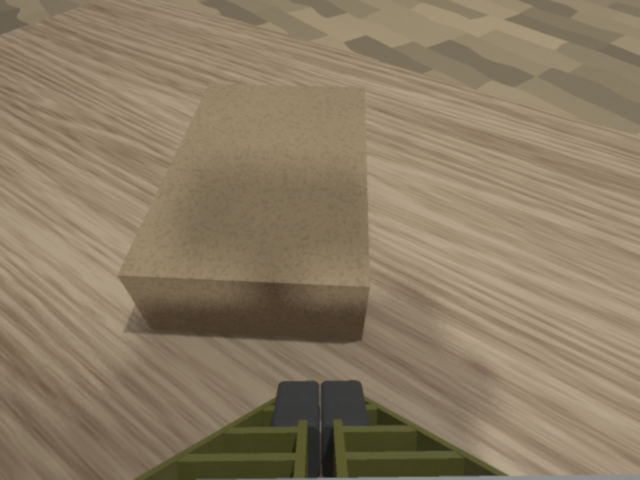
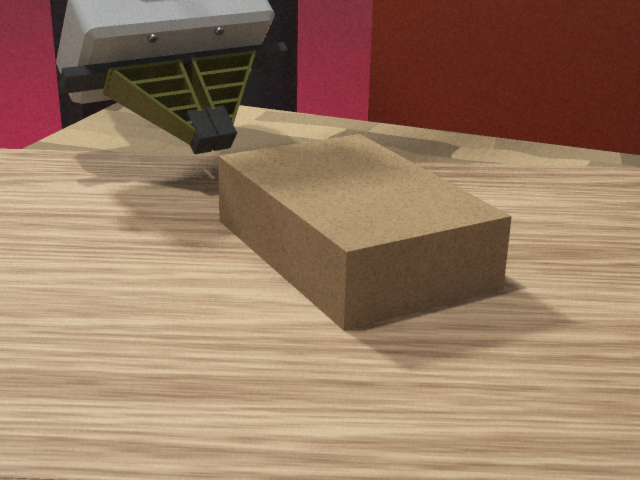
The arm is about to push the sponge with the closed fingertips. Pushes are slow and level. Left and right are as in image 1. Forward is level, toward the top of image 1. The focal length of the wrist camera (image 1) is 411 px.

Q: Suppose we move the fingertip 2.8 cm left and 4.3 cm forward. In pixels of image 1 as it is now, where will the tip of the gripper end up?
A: (228, 263)

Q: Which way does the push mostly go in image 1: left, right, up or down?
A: up

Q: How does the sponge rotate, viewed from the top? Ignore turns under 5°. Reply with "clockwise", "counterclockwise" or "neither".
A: clockwise

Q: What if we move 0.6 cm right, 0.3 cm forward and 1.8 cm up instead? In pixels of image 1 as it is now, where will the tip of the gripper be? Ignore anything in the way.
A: (346, 357)

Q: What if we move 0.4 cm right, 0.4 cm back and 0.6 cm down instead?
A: (336, 430)

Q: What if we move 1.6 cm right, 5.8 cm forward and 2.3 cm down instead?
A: (362, 269)

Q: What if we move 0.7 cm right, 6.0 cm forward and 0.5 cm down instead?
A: (341, 232)

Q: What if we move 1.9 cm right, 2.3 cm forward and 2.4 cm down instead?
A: (380, 359)

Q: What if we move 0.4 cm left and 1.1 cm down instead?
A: (304, 420)

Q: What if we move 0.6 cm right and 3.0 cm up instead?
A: (349, 344)
